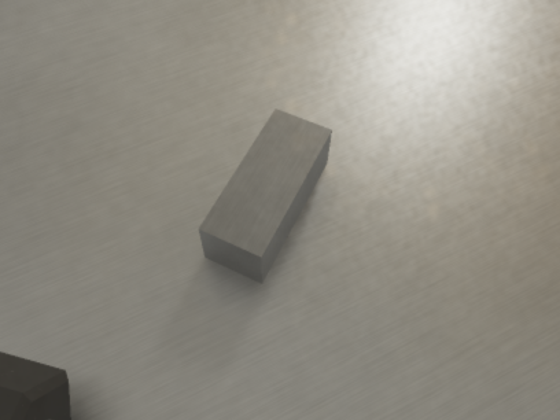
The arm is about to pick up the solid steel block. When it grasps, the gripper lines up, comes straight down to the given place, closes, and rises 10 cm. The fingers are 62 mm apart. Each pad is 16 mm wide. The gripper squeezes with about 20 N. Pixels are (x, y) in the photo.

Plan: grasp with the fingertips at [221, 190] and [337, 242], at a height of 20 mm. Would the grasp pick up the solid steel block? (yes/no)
yes
